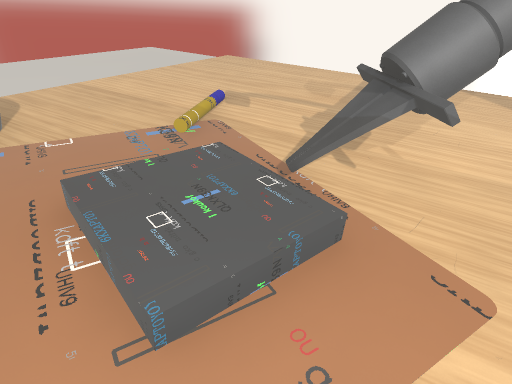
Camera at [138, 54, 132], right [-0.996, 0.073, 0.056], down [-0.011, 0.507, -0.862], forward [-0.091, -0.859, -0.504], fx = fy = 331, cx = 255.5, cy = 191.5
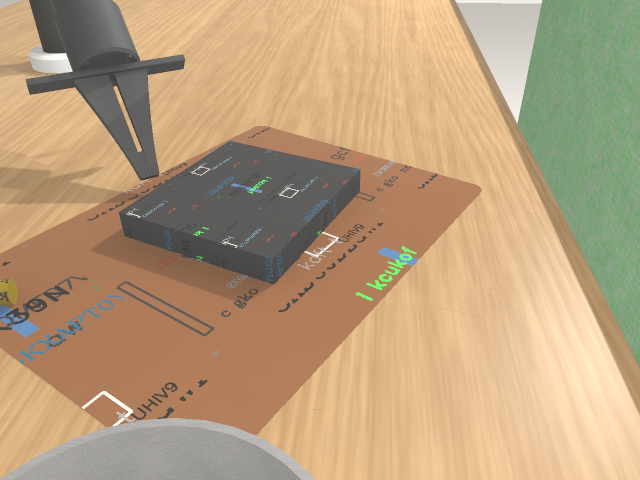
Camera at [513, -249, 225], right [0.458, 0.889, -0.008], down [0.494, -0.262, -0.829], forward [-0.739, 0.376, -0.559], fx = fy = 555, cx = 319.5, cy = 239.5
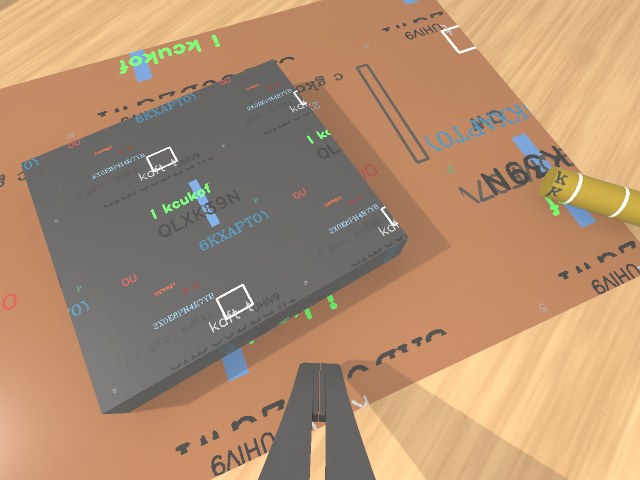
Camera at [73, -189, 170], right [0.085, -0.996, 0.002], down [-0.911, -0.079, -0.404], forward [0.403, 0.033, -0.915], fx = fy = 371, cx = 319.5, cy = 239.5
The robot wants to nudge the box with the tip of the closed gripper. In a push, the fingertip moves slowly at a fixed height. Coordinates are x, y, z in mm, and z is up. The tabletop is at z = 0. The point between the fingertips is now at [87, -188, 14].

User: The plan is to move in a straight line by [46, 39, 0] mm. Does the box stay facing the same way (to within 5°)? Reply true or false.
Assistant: true

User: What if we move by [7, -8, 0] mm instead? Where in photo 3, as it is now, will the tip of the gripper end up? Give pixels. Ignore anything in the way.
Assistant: [341, 349]

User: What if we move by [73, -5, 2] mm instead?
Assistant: [343, 206]
